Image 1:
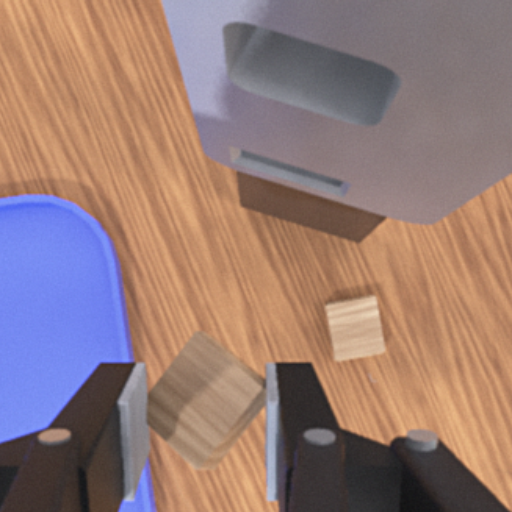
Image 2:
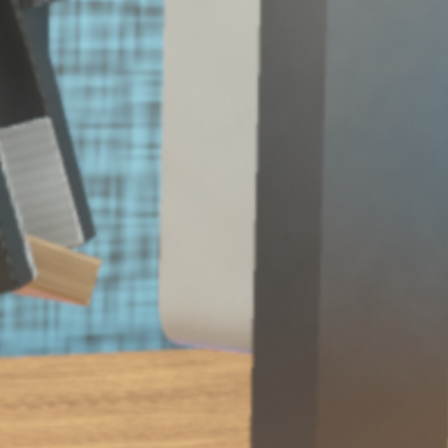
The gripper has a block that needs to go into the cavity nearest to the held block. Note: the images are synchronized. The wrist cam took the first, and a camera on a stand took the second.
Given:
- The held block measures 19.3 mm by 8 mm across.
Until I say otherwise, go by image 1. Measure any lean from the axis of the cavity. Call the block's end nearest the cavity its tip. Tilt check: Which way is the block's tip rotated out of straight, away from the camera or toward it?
The tip is rotated 4° toward the camera.
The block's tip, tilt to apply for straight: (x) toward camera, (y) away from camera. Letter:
y
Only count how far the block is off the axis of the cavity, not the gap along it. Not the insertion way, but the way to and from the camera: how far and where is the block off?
8.4 mm too far from the camera
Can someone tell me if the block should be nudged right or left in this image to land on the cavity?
It should be nudged left.
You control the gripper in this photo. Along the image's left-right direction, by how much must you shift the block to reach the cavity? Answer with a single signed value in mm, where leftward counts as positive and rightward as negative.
+1.2 mm
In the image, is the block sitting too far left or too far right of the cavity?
Right
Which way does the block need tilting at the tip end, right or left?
Left
